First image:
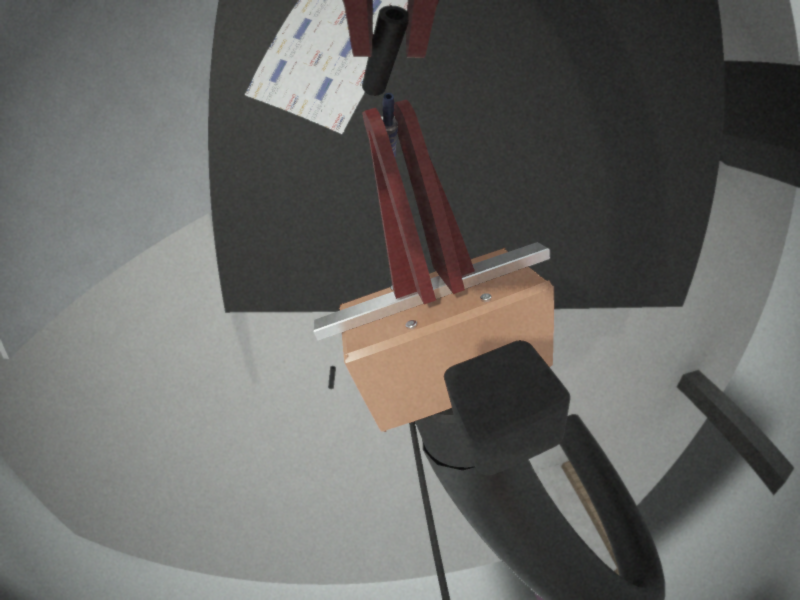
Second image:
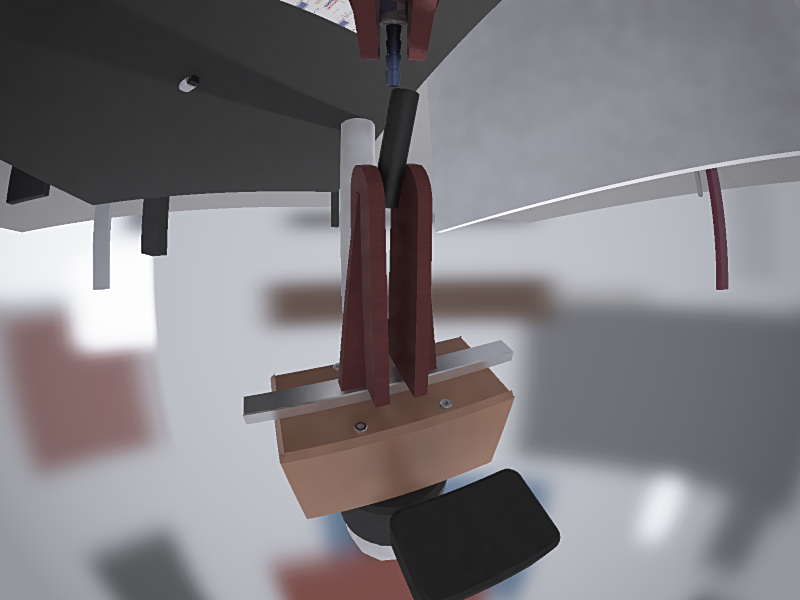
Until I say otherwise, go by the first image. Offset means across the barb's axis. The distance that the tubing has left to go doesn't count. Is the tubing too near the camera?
No
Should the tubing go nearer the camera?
Yes
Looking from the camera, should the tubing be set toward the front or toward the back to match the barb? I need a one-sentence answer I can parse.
It should be set toward the front.
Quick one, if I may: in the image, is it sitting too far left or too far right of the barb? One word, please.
left
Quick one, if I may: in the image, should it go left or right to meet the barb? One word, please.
right
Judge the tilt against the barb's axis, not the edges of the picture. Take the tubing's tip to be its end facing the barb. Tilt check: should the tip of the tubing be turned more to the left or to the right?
right
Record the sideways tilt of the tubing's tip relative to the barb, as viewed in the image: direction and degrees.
Left, 10°
